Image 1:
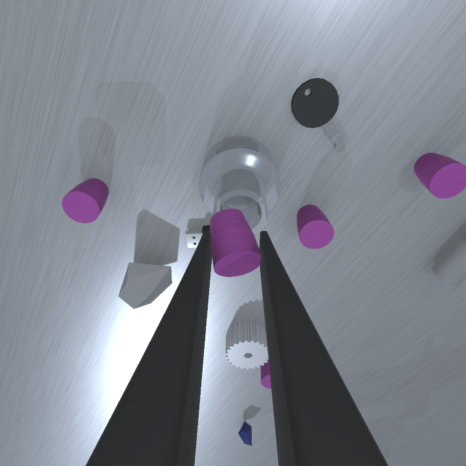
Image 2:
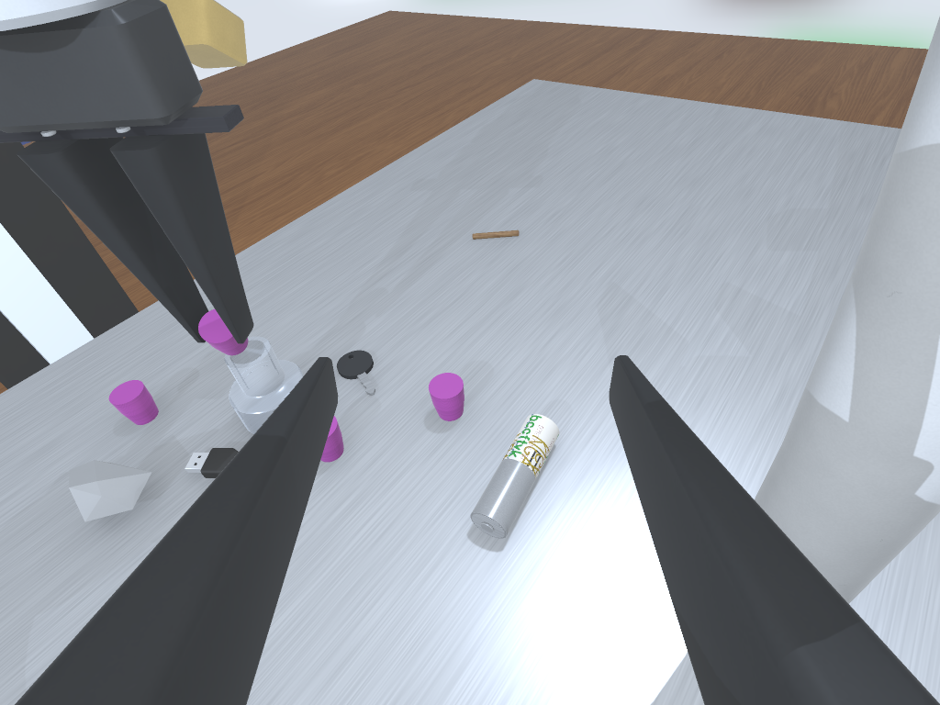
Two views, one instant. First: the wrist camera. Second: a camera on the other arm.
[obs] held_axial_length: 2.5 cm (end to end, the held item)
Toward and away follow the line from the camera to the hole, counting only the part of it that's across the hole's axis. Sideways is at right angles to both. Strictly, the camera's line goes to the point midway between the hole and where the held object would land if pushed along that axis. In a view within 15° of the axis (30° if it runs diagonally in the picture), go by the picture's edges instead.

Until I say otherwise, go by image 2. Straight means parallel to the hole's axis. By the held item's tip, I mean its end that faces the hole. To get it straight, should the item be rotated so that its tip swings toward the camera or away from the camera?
Toward the camera
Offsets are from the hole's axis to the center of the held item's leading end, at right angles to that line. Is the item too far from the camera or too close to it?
Too far from the camera, by 5.1 mm.
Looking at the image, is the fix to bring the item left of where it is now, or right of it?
The fix is to bring it right.
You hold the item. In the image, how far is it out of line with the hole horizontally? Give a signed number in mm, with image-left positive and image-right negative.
+4.2 mm
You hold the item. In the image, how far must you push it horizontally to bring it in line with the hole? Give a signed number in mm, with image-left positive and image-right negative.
-4.2 mm
